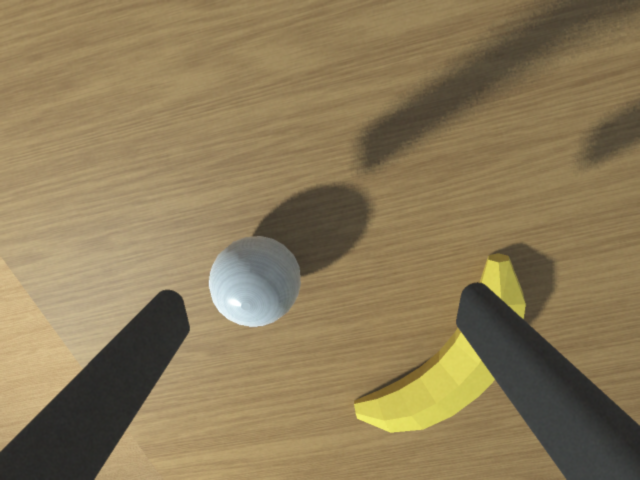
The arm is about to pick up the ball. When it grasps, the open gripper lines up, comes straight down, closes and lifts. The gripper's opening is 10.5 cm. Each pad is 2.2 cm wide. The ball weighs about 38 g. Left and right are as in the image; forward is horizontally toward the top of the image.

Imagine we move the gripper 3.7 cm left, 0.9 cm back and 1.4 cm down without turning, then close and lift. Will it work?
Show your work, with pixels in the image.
Open fingertips: (121, 311) and (356, 306)
Their height above the table: 5.8 cm
Way in: clear.
Between the pads: nothing. They close 0.8 cm short of it.
Answer: No
